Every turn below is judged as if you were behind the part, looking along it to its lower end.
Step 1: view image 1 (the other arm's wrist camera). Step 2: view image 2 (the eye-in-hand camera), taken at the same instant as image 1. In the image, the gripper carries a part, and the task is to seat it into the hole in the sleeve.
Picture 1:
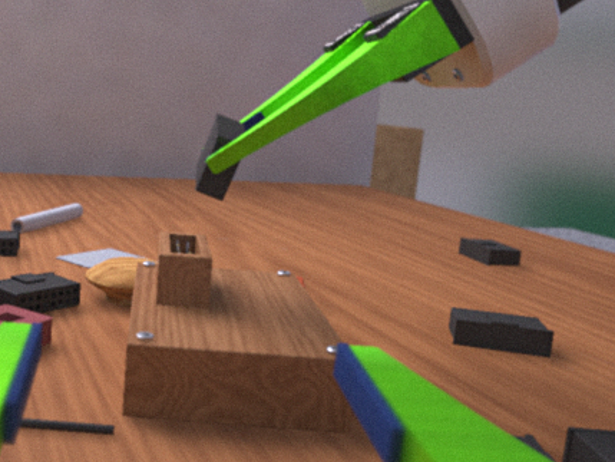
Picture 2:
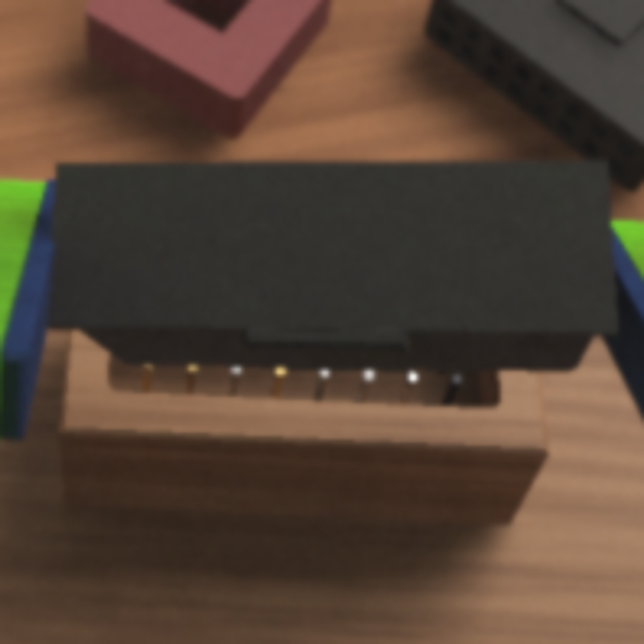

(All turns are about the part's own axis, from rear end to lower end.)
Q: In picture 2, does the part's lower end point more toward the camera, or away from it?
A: away
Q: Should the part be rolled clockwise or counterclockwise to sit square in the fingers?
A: clockwise
